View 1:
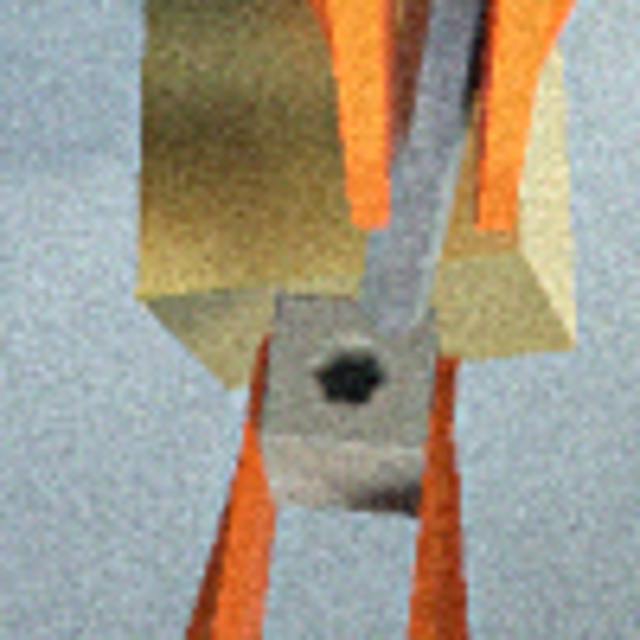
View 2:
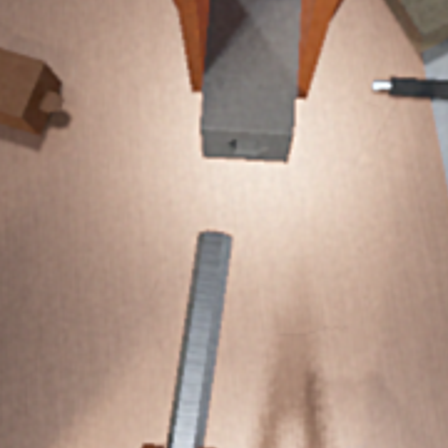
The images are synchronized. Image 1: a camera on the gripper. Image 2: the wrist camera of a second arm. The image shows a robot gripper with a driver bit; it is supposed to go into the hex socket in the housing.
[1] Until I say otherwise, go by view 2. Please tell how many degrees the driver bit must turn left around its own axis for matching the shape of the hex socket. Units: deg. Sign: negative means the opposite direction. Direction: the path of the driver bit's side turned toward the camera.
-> -4
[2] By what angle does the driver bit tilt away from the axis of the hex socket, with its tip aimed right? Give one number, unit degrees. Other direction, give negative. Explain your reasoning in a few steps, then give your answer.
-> Tip at (216, 233)
20 mm back along its center line: (196, 365)
If it were straight, that would be at (206, 365)
The difference has a component of 9.7 px left
At about 6.81 px/mm, that's 9.7 / 6.81 = 1.4 mm
Its tail end leans asin(1.4 / 20) = 4° that way, so its tip points right
Final answer: +4
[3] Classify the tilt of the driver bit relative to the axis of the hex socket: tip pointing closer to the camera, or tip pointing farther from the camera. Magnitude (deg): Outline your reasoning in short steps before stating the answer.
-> If it were straight, the driver bit would be seen about 75° from end-on
It's seen about 79° from end-on
Its tail end leans 79 - 75 = 4° farther from the camera, so its tip points closer to the camera
Final answer: closer, 4 degrees
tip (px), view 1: (392, 309)
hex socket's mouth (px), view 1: (349, 371)
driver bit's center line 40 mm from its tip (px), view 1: (438, 69)
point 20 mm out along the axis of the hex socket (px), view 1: (342, 294)
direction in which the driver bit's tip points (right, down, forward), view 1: [-0.11, 0.32, 0.94]
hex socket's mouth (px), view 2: (245, 147)
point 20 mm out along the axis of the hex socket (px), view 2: (238, 271)
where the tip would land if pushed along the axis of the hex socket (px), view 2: (222, 148)
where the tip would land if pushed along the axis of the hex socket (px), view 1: (393, 362)
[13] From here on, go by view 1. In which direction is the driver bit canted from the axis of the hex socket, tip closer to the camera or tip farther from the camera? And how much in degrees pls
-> closer, 3 degrees
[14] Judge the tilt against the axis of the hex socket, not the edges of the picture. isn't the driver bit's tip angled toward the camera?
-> yes
